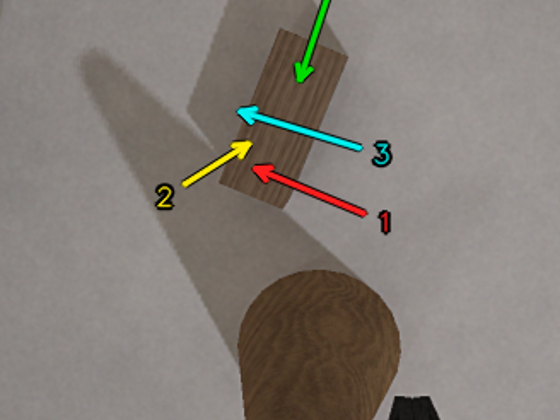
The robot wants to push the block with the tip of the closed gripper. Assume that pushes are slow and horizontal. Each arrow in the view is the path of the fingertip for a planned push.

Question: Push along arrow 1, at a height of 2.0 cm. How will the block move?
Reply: It slides, and turns clockwise by about 30° (seen from above).
